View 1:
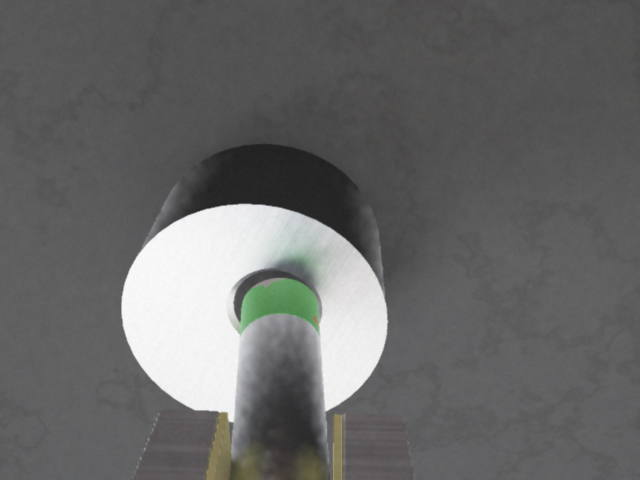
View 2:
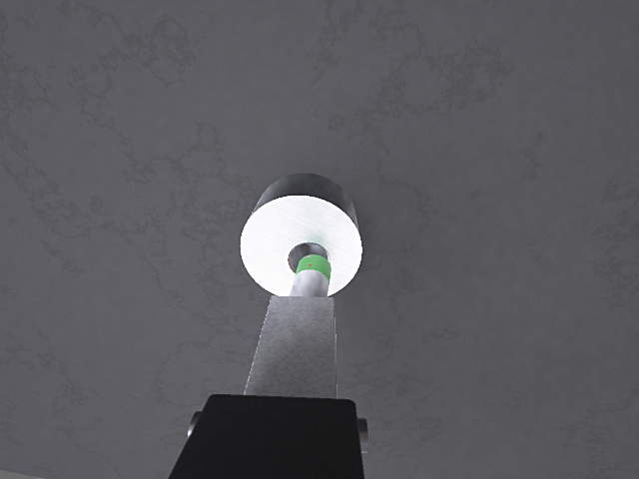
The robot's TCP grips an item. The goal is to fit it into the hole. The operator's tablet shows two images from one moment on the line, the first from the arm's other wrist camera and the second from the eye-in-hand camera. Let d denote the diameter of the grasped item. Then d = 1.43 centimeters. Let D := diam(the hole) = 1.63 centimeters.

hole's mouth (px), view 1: (274, 309)
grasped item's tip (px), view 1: (280, 307)
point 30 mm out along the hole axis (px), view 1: (258, 417)
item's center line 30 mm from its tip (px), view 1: (279, 431)
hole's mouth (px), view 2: (309, 261)
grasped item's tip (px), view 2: (314, 267)
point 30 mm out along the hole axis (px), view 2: (304, 306)
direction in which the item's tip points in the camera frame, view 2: [0.12, -0.53, 0.84]
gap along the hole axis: 3 mm
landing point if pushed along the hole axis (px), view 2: (315, 263)
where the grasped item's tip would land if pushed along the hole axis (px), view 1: (281, 298)
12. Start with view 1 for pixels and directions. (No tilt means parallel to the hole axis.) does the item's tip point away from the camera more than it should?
no
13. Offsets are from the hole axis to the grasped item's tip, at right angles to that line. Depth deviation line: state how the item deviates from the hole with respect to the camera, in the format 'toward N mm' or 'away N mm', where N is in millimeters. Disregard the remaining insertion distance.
toward 3 mm
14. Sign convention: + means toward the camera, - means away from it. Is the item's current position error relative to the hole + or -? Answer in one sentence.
The error is +.
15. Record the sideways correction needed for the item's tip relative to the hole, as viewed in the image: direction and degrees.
Right, 5°
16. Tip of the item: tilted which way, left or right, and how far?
5° to the left
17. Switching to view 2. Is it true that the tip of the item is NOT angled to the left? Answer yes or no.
yes
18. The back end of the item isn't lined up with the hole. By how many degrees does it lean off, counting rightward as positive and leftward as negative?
-5°
